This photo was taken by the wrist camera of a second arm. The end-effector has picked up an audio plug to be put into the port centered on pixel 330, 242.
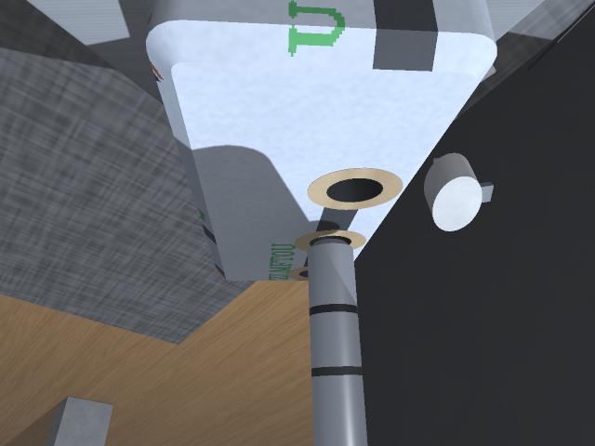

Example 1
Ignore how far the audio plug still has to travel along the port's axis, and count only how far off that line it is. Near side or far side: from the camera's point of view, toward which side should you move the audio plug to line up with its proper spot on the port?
Far side
